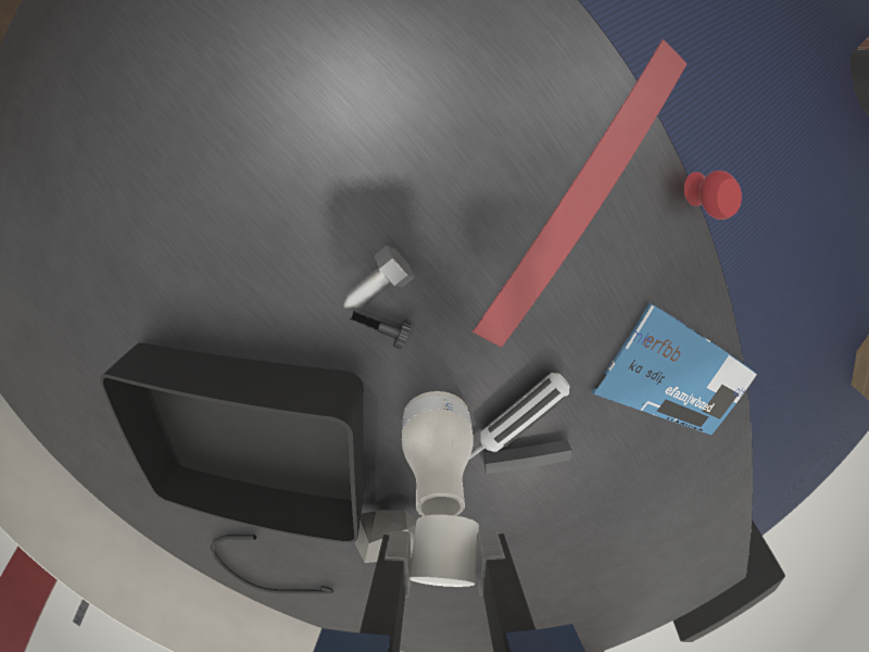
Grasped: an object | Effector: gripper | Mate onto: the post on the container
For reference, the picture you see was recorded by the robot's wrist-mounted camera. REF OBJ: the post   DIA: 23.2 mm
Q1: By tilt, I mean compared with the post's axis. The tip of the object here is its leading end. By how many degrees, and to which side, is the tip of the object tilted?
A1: 8.2° to the right
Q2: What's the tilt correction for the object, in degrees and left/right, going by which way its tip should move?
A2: 8.2° left
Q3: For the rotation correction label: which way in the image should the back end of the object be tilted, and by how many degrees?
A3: Right, 8.2°
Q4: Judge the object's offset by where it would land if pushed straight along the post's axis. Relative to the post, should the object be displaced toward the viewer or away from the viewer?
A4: Away from the viewer
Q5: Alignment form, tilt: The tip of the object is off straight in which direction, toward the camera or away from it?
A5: The tip is off straight by 15.5° toward the camera.
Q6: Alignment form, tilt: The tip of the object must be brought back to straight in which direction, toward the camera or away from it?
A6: The tip must be brought back 15.5° away from the camera.
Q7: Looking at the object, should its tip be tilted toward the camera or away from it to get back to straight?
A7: away
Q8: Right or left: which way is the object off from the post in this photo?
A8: It's off to the right.
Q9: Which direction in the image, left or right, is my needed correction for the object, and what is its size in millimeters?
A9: Left, 2.9 mm
